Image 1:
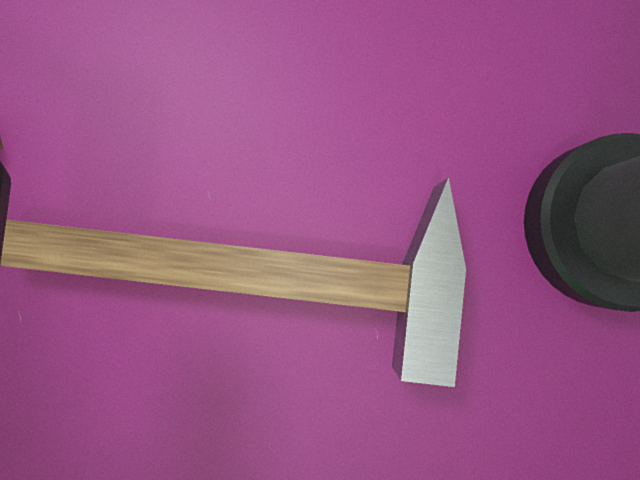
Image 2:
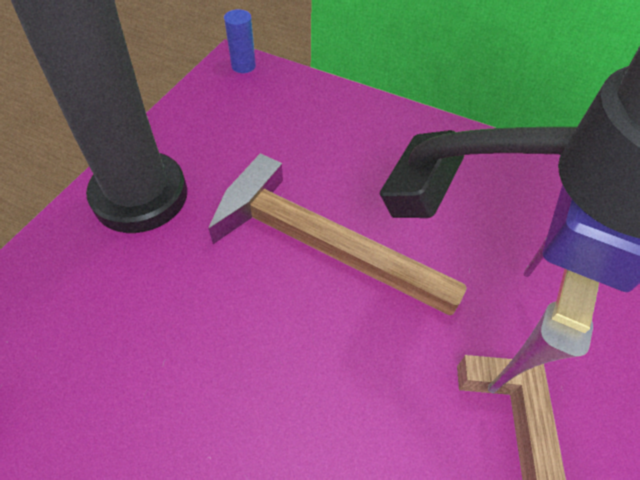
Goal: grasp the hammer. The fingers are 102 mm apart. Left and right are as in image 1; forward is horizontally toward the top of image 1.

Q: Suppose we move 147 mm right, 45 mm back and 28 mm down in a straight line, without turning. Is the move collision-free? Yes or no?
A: No
